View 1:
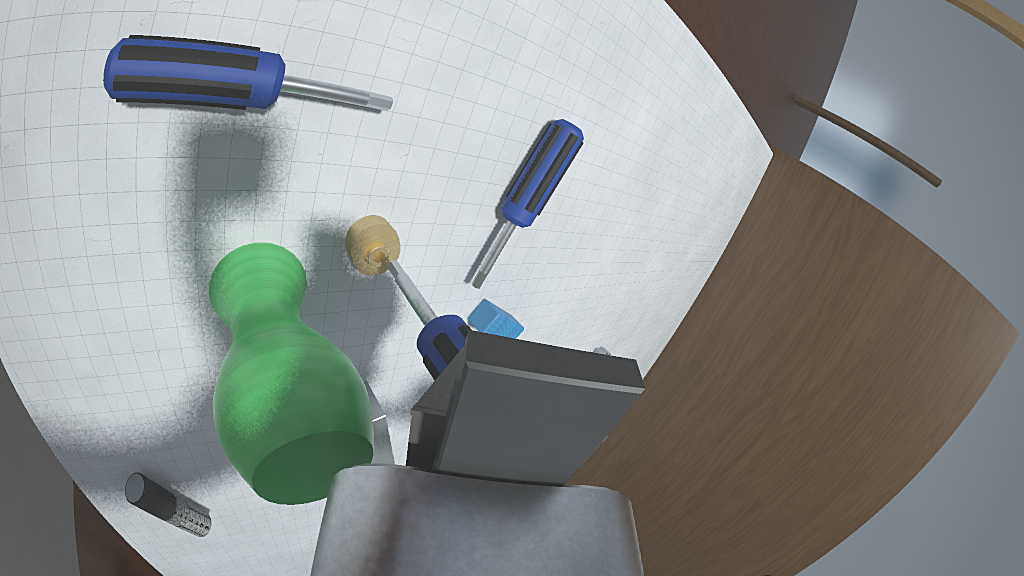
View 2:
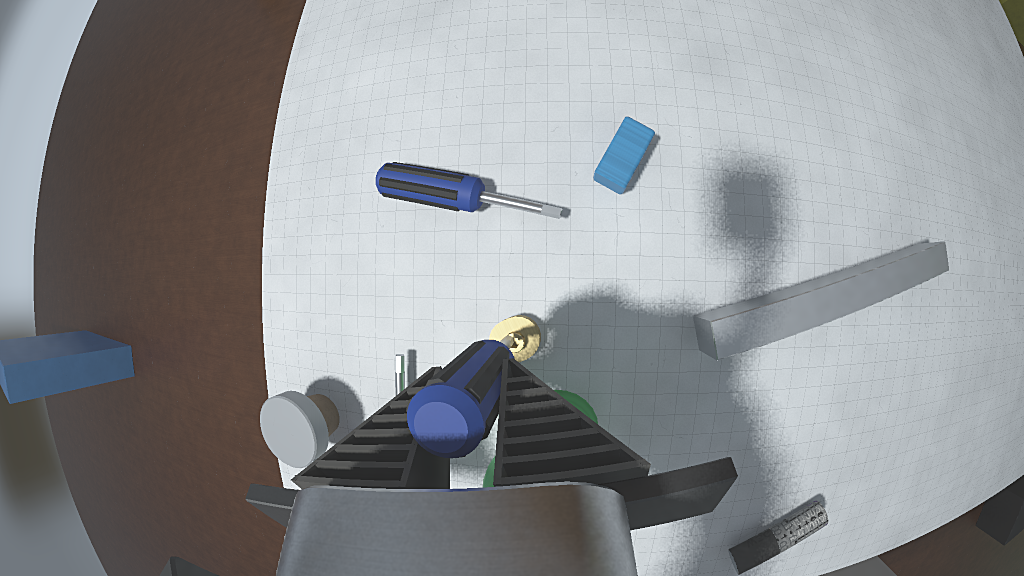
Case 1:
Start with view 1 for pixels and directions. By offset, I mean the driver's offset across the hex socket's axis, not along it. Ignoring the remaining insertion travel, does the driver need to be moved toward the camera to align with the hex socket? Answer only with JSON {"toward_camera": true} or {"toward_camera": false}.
{"toward_camera": true}

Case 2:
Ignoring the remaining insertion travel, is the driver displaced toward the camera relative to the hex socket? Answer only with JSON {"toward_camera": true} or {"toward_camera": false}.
{"toward_camera": false}

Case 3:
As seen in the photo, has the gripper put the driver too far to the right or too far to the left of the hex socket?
It has put it too far to the right.

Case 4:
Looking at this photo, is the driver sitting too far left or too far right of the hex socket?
It's sitting too far right.

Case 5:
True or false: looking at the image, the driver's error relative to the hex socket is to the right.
True

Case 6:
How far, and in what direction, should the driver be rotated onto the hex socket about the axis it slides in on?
17 degrees counterclockwise

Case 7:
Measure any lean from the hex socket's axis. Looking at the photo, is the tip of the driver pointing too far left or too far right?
It's pointing too far right.
